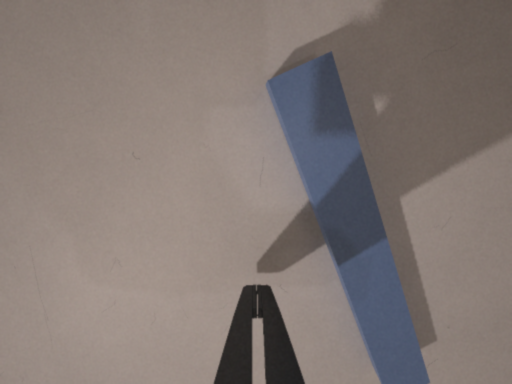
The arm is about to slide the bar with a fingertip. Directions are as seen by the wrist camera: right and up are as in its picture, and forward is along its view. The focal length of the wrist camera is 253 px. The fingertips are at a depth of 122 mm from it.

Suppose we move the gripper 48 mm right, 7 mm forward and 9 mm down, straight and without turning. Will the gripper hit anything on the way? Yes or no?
Yes
